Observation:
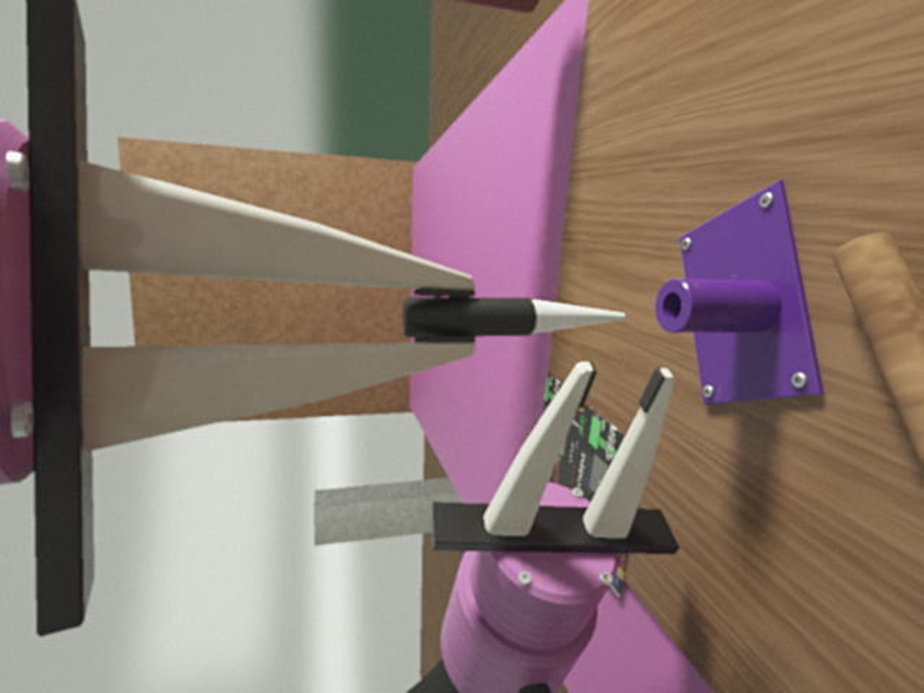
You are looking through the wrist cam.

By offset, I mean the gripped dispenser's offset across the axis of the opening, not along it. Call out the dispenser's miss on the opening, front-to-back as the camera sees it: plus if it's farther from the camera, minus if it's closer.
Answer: -26.2 mm
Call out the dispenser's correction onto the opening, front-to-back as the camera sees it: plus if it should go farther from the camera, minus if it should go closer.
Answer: +26.2 mm
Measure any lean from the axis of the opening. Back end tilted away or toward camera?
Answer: away
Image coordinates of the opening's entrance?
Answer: (671, 306)
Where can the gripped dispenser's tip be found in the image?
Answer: (623, 316)
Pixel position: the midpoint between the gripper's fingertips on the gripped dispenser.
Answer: (470, 316)
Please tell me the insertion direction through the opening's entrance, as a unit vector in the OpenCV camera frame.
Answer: [0.96, -0.02, 0.26]
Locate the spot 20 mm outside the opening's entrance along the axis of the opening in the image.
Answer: (624, 305)
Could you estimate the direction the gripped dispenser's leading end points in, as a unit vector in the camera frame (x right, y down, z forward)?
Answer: [0.98, -0.01, 0.20]
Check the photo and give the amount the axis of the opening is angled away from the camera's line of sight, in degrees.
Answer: 51°
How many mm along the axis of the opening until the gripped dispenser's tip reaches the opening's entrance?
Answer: 37.7 mm
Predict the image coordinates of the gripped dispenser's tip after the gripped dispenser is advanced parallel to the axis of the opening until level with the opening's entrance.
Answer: (727, 316)
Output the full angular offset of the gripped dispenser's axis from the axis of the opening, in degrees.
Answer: 4°
